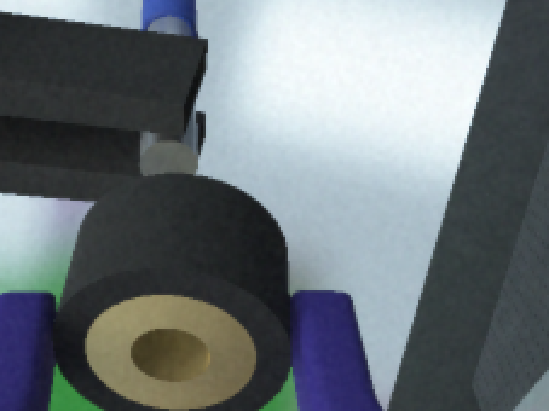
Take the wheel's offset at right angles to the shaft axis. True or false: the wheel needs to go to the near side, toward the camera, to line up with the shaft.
True
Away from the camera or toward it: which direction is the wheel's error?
Away from the camera.
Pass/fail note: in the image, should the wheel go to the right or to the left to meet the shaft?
To the left
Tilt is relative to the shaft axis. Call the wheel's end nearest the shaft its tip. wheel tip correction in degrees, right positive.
-5
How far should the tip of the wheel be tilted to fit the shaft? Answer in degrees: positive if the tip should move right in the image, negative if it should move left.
-5°
